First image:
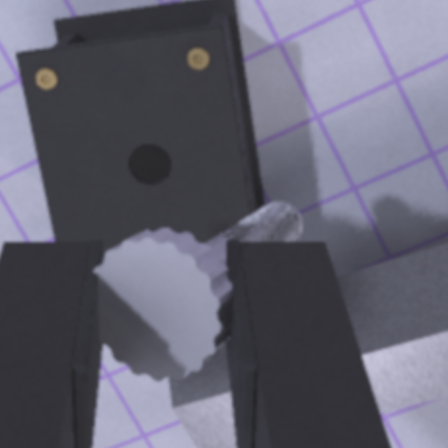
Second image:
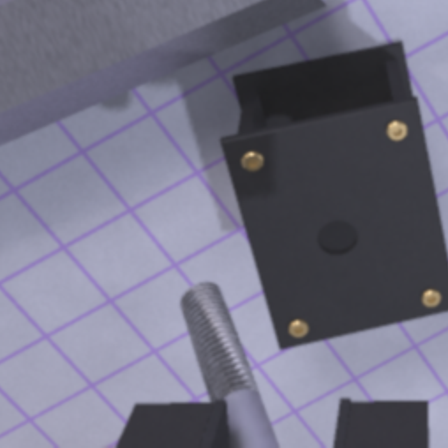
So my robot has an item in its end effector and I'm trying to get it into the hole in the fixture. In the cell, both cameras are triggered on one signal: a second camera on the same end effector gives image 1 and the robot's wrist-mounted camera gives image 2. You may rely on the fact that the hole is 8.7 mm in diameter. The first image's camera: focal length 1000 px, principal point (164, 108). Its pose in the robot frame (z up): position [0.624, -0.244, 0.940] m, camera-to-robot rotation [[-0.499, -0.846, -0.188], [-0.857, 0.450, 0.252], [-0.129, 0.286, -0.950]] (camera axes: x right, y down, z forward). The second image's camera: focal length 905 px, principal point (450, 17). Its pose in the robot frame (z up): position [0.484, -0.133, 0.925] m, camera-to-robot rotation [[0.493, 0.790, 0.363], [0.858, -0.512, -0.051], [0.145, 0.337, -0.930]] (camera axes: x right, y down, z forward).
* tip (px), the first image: (281, 223)
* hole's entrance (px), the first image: (150, 164)
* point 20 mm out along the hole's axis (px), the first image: (133, 202)
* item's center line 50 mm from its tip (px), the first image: (155, 308)
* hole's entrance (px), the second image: (337, 238)
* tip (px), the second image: (200, 297)
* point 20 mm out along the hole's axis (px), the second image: (340, 296)
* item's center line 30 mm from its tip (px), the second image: (243, 422)
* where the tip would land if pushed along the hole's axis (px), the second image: (211, 237)
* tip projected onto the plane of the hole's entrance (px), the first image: (283, 182)
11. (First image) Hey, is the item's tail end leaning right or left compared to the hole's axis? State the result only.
left
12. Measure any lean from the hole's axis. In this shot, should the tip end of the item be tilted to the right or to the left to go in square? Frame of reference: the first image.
It should be tilted to the left.
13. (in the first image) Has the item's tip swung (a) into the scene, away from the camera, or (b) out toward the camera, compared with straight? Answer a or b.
a
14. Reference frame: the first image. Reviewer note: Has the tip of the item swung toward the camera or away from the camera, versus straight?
The tip has swung 5° away from the camera.
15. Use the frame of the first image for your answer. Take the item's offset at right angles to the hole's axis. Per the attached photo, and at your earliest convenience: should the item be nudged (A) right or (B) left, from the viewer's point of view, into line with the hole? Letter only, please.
B
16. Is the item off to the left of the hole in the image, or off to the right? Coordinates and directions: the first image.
It's off to the right.
